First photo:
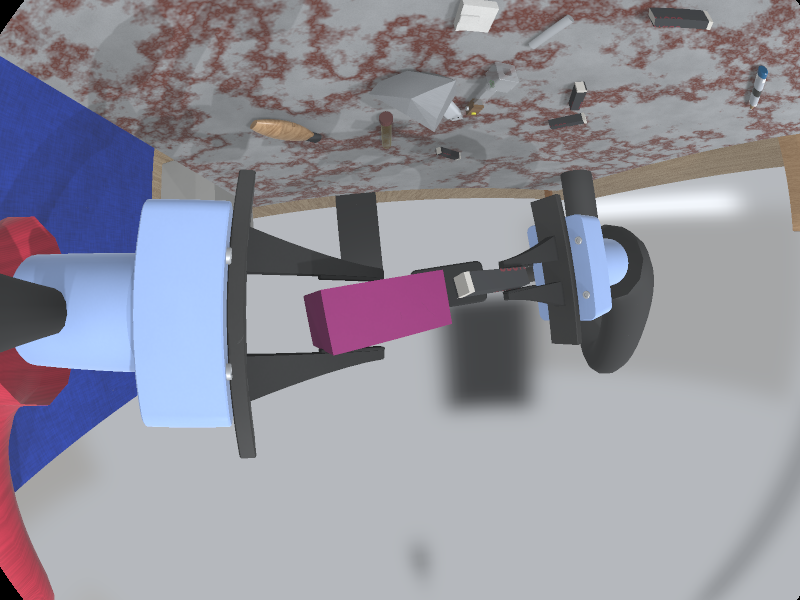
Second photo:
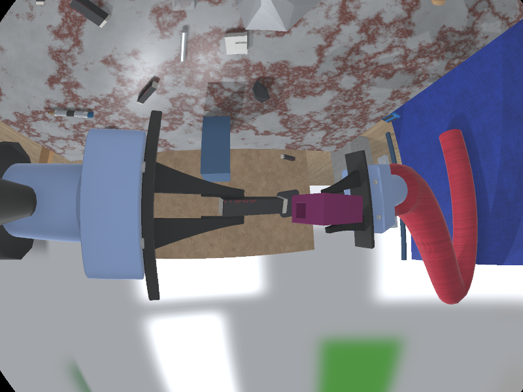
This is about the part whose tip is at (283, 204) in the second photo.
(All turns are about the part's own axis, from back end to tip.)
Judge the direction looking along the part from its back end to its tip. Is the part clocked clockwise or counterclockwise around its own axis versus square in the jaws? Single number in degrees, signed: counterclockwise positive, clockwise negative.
-13
